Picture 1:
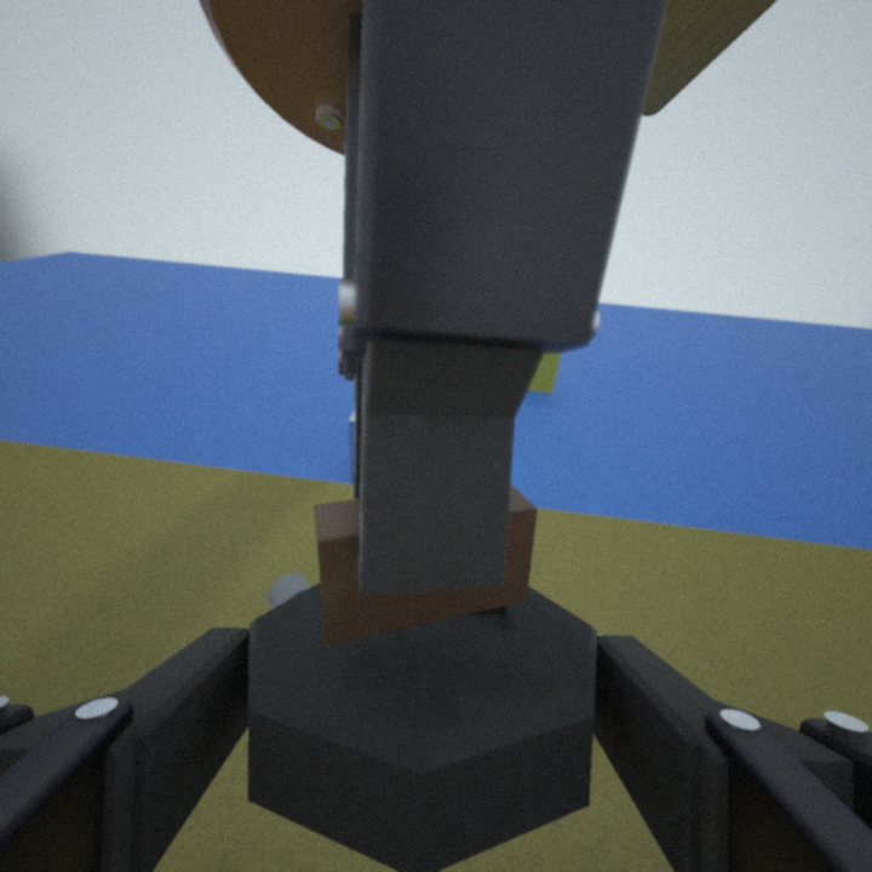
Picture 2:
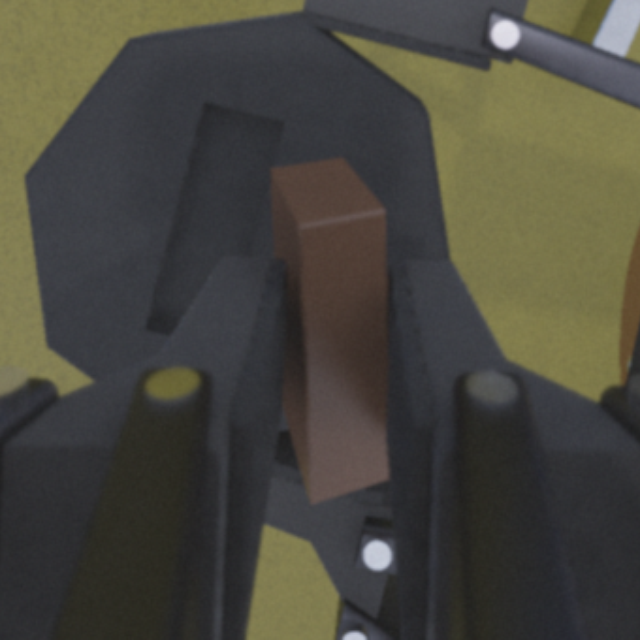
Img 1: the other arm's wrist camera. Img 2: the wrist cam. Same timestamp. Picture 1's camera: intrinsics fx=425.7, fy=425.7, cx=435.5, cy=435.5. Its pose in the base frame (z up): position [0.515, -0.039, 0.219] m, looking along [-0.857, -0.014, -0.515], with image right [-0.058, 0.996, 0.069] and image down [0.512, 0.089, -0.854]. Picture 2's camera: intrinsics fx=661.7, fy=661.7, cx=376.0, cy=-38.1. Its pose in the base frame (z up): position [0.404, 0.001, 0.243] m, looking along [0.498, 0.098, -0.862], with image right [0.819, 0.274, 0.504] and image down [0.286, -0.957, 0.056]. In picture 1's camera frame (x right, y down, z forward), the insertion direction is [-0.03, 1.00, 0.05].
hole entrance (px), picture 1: [424, 613]
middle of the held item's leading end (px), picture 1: [424, 601]
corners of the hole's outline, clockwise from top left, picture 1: [344, 597], [505, 601], [517, 630], [330, 626]
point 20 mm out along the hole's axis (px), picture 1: [426, 528]
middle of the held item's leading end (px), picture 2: [311, 276]
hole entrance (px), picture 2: [215, 224]
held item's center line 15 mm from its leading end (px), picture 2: [336, 332]
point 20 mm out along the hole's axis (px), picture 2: [186, 276]
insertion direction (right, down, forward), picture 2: [-0.04, 0.03, 1.00]
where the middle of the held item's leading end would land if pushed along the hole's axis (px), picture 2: [314, 249]
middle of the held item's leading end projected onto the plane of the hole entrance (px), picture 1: [423, 656]
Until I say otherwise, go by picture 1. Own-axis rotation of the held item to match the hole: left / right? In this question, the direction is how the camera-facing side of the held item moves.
left
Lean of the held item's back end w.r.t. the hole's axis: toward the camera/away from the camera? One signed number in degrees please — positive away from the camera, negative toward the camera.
-17
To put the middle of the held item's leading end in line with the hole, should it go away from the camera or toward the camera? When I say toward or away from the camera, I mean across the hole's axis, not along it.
away
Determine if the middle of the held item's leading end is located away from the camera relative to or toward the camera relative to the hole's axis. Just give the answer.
toward
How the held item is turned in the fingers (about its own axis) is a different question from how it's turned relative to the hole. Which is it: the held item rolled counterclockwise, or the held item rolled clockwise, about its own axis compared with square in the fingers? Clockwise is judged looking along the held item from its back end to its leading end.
counterclockwise
